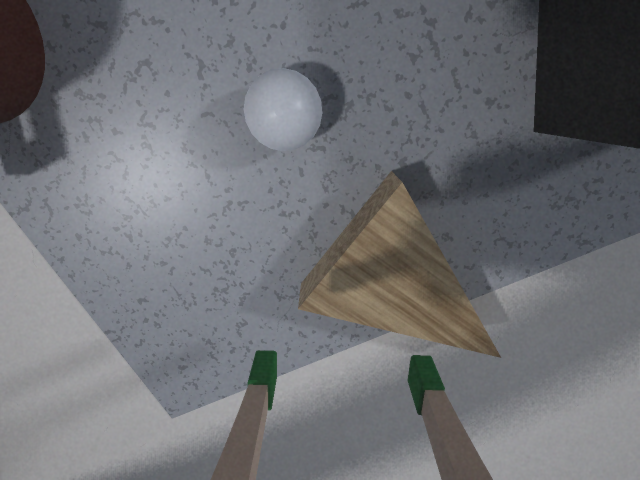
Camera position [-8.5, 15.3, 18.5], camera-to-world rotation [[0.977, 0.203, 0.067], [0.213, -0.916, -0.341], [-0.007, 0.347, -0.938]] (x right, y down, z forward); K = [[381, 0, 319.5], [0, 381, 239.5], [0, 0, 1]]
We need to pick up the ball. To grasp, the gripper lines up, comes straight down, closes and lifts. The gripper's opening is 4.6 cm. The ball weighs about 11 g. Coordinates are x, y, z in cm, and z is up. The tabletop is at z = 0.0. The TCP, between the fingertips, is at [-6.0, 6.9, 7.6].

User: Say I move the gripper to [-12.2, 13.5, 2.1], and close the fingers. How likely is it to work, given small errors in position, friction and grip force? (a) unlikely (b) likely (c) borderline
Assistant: a

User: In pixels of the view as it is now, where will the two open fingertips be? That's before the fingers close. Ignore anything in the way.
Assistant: [173, 122] and [284, 125]

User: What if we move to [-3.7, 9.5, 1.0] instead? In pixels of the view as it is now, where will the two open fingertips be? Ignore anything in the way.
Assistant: [346, 242] and [440, 245]
